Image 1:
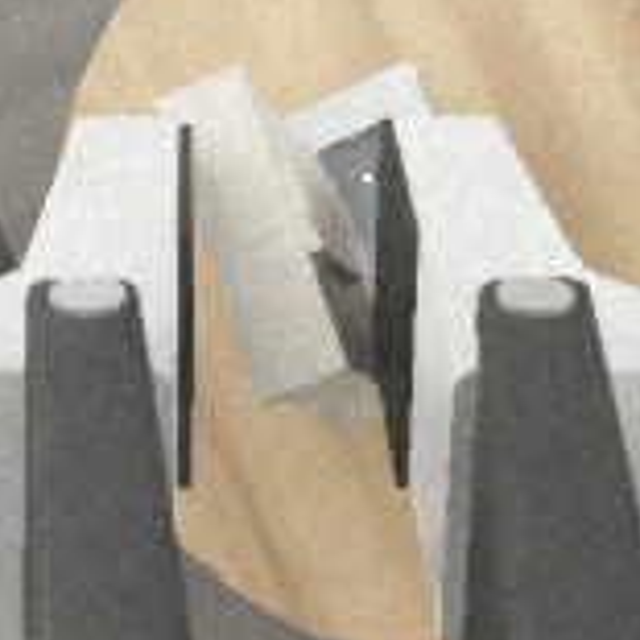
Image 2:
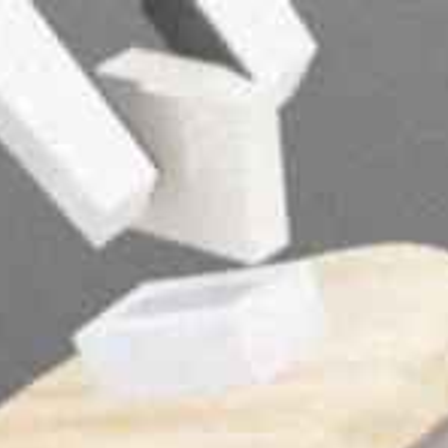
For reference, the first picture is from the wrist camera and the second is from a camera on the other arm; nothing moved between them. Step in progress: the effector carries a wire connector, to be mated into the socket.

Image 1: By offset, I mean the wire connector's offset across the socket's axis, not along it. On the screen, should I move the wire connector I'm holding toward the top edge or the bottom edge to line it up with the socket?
top
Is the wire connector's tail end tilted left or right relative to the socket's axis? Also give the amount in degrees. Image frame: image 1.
left, 10.2°
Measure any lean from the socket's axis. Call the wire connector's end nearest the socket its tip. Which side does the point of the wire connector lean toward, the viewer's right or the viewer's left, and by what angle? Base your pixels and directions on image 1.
The viewer's right, 10.2°
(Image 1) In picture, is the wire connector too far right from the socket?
No
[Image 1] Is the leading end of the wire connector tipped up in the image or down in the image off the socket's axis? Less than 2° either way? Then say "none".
down
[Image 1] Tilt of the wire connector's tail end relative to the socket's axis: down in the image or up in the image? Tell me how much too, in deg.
up, 16.3°
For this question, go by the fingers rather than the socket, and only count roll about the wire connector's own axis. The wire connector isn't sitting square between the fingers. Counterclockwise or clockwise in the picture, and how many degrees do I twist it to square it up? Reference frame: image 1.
Clockwise, 18.9°
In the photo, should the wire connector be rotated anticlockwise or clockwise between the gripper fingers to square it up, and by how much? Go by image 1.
It should be rotated 18.9° clockwise between the fingers.
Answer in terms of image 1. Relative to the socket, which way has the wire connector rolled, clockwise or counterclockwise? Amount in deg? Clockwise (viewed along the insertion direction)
clockwise, 2.0°
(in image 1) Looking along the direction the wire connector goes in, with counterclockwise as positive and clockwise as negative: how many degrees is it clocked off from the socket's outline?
-2.0°
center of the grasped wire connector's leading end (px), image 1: (327, 290)
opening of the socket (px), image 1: (407, 264)
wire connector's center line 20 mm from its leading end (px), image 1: (254, 233)
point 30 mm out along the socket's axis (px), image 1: (380, 288)
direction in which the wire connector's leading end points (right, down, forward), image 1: [0.34, 0.28, 0.90]
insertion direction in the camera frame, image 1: [0.17, 0.00, 0.98]
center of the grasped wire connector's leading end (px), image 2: (204, 234)
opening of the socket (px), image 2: (185, 300)
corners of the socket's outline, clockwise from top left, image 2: (108, 321), (143, 295), (267, 278), (230, 306)
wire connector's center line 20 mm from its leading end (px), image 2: (187, 87)
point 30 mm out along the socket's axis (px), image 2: (93, 84)
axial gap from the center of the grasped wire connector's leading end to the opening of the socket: 6.0 mm
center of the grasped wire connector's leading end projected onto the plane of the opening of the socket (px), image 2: (221, 275)
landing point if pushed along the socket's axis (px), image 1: (335, 286)
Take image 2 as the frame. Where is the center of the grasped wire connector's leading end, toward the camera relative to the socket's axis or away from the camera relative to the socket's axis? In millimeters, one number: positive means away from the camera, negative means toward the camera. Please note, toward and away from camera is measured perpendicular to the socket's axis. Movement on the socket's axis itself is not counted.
3.5
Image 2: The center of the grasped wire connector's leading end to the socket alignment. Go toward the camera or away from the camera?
toward
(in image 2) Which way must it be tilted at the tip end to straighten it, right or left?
right
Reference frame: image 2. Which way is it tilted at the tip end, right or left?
left
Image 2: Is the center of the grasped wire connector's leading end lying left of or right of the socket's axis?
right
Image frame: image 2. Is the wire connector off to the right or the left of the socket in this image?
The right
